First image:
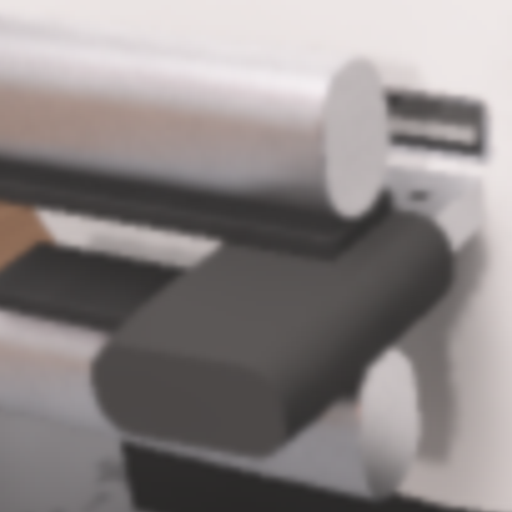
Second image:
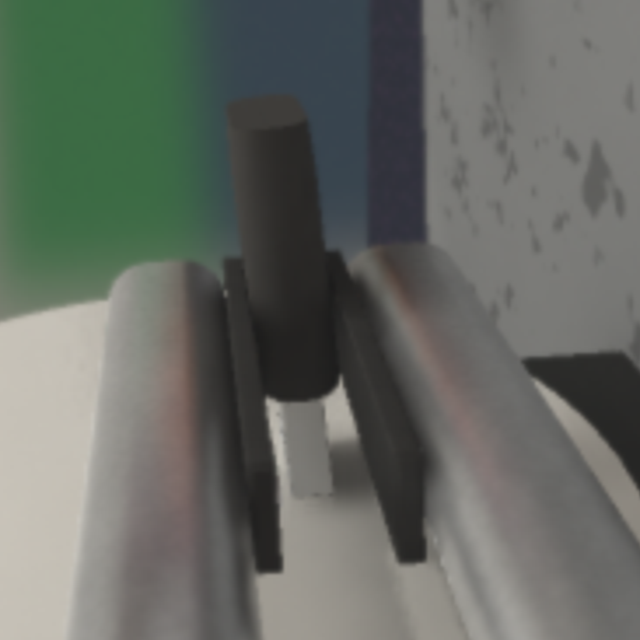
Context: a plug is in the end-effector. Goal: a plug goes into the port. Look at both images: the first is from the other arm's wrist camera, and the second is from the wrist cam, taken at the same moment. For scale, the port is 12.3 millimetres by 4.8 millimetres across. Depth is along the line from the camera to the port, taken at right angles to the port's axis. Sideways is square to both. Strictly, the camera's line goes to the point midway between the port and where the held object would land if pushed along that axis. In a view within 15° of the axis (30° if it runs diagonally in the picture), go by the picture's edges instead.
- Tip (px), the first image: (422, 191)
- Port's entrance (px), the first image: (420, 123)
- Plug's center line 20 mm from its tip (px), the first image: (315, 285)
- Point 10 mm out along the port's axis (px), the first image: (364, 170)
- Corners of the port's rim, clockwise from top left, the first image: (356, 90), (482, 106), (486, 157), (362, 140)
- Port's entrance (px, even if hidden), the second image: (249, 474)
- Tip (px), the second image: (306, 466)
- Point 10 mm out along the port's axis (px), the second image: (243, 391)
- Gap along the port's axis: 0.5 mm
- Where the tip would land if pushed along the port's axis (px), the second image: (306, 470)
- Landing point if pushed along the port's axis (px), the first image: (425, 188)
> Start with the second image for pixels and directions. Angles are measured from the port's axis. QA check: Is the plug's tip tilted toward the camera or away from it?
The tip is tilted 2° toward the camera.
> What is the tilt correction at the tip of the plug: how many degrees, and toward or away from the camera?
2° away from the camera
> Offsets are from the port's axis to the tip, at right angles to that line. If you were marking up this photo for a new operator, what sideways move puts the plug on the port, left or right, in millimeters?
Left, 6.3 mm
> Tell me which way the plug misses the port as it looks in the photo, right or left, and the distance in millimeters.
Right, 6.3 millimeters
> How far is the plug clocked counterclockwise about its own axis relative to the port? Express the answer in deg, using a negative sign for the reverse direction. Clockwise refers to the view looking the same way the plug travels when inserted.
0
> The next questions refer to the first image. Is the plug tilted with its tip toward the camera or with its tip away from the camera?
It's tilted 4° with its tip away from the camera.
